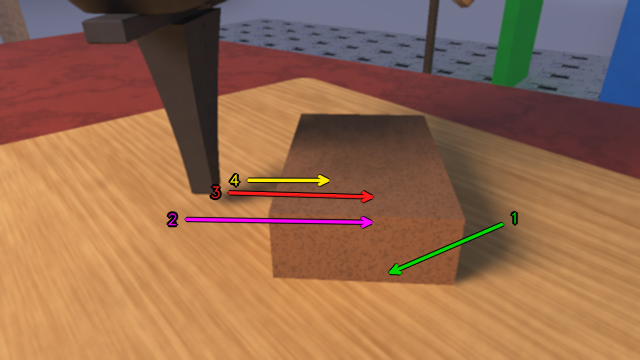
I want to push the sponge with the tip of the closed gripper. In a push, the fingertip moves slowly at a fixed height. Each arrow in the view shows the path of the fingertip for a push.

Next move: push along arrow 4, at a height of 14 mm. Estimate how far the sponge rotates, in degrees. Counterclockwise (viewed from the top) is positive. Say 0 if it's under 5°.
0
